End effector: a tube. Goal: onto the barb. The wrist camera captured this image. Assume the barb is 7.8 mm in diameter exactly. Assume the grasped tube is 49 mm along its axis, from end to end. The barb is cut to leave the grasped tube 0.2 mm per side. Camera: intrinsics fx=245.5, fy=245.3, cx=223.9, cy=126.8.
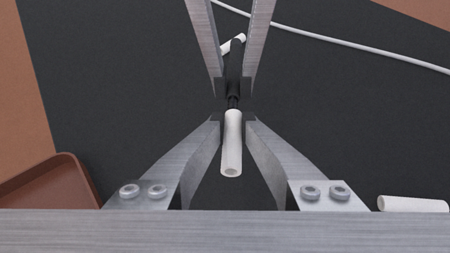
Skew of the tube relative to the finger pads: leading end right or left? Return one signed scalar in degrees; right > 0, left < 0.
+2
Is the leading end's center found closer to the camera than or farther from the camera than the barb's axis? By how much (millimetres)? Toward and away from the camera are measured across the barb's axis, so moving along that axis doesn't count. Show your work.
Leading end at [233, 114], barb at [232, 110]
Gap along the axis ≈ 3.9 mm
Pushed straight on, it lands at [233, 111]
Its miss has a component of 0.7 px farther from the camera
Scale that way ≈ 0.91 px/mm
Offset = 0.7 / 0.91 = 0.8 mm
So: 0.8 mm farther
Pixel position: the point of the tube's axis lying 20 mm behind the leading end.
[232, 135]
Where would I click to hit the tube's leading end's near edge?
[233, 108]
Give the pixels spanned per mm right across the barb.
1.3
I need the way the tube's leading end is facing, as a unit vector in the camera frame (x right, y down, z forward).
[0.06, -0.76, 0.65]
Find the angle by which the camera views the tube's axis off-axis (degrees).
47
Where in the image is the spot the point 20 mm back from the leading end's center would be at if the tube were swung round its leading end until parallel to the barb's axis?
[232, 135]
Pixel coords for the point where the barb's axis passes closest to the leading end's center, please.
[232, 114]
